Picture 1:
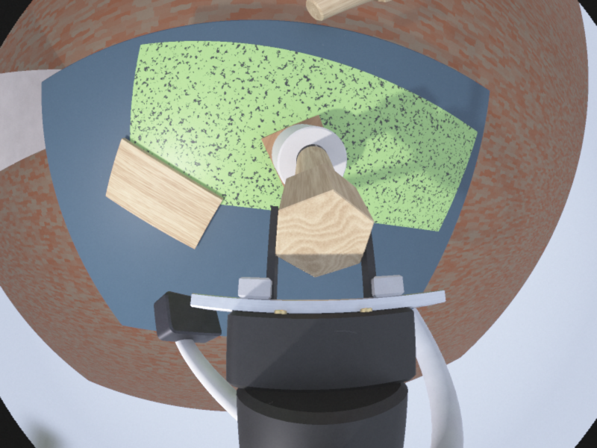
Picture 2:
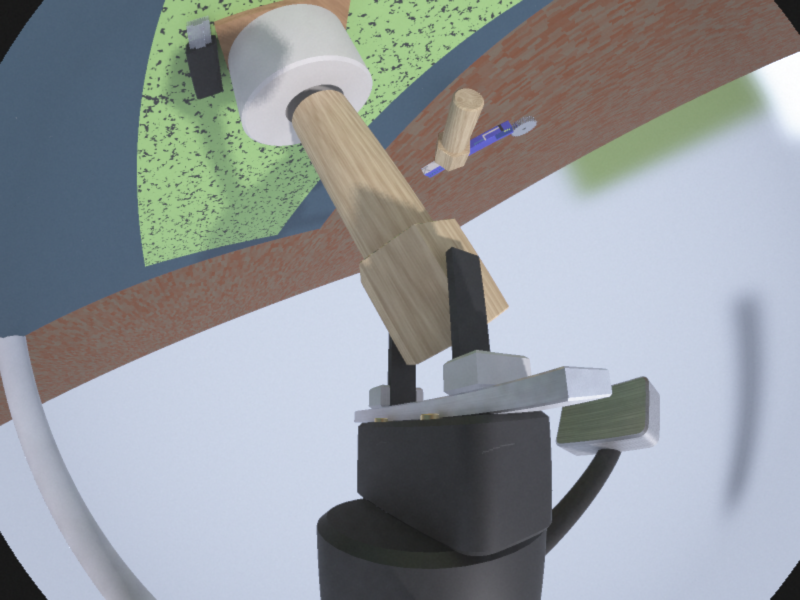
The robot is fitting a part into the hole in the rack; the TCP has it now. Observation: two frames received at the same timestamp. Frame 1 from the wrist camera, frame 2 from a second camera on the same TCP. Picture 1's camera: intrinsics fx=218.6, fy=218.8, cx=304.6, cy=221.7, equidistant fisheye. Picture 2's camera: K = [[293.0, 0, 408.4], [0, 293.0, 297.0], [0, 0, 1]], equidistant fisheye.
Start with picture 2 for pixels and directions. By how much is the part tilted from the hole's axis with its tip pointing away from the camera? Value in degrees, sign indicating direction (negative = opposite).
13
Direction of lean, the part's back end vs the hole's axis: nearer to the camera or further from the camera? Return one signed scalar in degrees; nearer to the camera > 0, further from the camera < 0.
13
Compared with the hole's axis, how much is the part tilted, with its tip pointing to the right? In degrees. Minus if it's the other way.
-6
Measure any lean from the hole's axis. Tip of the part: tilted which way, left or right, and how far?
6° to the left
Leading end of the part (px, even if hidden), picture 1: [313, 161]
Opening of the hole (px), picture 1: [312, 160]
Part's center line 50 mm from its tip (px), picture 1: [315, 178]
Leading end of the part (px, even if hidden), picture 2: [319, 112]
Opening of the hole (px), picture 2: [315, 105]
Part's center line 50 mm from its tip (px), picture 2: [359, 176]
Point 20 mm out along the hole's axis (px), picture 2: [326, 133]
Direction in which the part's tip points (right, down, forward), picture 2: [-0.50, -0.86, 0.13]
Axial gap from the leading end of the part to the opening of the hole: 6 mm
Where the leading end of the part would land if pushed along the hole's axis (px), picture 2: [315, 104]
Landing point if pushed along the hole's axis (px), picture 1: [311, 160]
